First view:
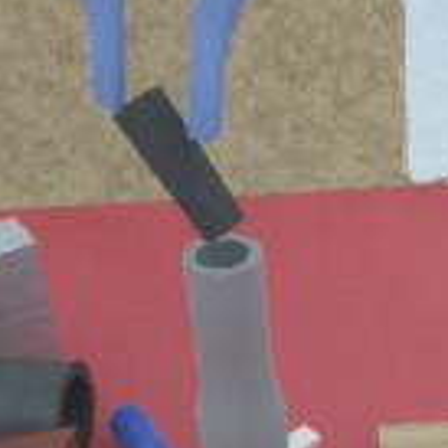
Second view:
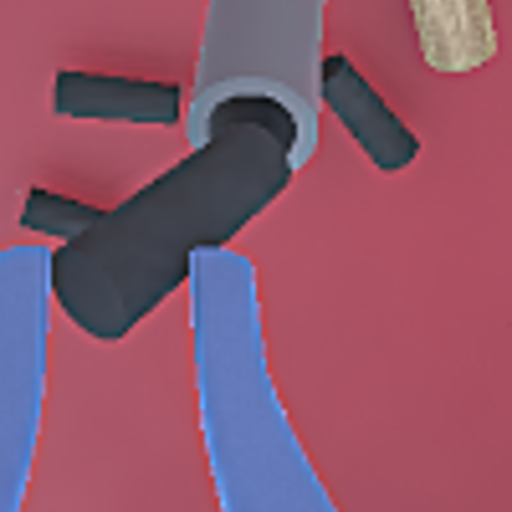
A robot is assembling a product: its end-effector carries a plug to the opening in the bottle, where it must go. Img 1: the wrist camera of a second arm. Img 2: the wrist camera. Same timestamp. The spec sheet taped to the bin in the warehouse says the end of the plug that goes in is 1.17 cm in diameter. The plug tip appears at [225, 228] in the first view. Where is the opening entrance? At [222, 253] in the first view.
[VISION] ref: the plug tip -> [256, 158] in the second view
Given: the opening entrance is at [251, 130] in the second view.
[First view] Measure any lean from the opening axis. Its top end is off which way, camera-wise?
Away from the camera.
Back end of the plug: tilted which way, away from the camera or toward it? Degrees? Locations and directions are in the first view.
Away from the camera, 17°
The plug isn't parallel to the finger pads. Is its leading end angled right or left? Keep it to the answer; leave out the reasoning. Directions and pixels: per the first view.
right
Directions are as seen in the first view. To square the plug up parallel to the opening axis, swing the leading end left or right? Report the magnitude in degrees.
28° left
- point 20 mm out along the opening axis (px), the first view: [213, 175]
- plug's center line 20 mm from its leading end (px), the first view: [172, 152]
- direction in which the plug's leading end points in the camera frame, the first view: [0.51, 0.77, 0.39]
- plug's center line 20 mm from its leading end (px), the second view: [159, 235]
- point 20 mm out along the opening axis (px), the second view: [240, 227]
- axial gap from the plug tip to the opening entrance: 6.7 mm
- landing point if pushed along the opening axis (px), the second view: [260, 128]
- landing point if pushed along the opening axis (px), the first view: [228, 253]
